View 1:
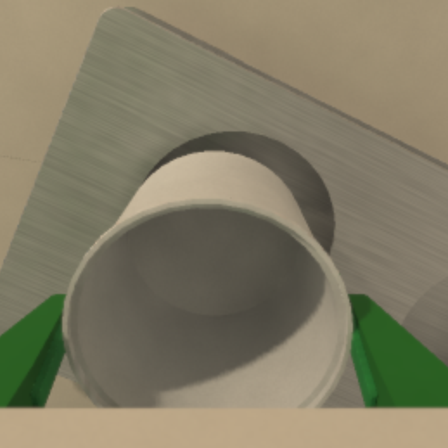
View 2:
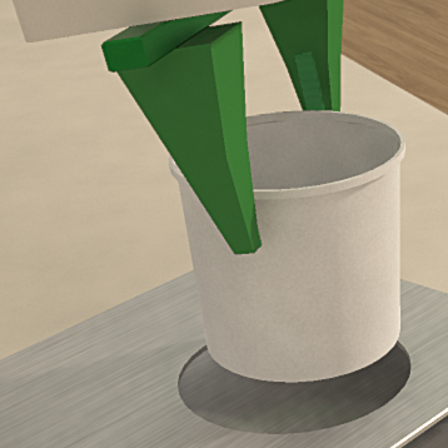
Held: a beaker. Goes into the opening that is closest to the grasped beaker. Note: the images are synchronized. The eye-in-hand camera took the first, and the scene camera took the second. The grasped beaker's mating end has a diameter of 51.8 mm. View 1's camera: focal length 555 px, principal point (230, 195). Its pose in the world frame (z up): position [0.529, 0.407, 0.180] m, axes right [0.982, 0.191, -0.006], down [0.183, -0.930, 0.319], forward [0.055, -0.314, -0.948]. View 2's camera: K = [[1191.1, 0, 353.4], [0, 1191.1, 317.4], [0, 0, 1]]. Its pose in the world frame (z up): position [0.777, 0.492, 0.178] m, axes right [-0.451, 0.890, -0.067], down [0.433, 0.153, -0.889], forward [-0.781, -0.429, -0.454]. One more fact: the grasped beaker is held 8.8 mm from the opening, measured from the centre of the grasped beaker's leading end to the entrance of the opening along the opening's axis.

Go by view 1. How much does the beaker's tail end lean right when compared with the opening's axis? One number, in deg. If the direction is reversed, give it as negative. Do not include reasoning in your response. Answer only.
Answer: 0
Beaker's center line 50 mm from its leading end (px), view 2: (287, 155)
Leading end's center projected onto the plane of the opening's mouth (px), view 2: (306, 361)
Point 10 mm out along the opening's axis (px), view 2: (291, 337)
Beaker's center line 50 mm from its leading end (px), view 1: (207, 330)
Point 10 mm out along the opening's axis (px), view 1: (233, 244)
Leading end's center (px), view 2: (303, 332)
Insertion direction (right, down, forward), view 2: [0.07, 0.89, 0.45]
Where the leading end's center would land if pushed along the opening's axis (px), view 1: (215, 226)
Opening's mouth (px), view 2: (294, 370)
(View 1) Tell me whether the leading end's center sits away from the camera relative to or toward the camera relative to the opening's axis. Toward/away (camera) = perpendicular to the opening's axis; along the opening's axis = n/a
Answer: Toward
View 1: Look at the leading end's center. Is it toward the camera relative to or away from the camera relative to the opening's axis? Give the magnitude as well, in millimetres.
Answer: Toward, 1.3 mm
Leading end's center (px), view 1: (214, 238)
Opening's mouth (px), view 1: (233, 231)
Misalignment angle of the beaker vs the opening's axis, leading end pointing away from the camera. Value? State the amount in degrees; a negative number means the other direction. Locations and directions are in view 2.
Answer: +1
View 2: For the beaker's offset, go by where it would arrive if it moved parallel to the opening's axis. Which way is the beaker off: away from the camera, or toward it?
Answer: away
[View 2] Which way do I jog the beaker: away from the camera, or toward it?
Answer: toward
